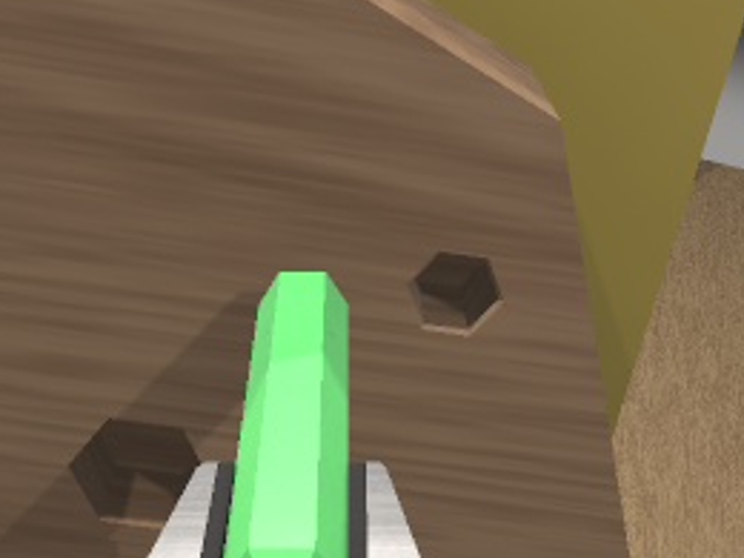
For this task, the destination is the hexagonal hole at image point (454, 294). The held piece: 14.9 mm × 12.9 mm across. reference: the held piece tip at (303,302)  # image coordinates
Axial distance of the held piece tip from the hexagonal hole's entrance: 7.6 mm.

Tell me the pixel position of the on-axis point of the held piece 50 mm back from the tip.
(290,493)
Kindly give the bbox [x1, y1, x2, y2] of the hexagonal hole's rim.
[410, 255, 497, 331]
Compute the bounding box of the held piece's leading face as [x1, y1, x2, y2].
[268, 273, 339, 330]
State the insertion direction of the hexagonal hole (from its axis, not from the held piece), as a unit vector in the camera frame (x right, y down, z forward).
[0.00, -0.42, 0.91]
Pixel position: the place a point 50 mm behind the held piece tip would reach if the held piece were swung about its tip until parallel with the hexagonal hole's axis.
(288,480)
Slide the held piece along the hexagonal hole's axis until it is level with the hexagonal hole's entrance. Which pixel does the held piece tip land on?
(305,282)
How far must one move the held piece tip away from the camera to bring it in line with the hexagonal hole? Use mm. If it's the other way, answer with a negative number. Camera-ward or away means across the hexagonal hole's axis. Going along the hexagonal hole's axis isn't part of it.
4
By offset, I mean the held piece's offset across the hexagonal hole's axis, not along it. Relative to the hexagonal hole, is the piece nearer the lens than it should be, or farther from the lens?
Nearer
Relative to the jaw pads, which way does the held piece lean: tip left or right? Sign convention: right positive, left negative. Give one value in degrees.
0
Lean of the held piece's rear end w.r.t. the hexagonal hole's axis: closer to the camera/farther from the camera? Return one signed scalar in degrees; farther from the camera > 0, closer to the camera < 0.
2
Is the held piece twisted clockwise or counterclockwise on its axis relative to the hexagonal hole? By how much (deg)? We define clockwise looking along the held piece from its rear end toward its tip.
Counterclockwise, 9°
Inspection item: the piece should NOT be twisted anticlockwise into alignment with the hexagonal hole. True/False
True
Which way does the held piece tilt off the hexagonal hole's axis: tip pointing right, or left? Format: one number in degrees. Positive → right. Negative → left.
0
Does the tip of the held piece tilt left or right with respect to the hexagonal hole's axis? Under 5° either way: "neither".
neither
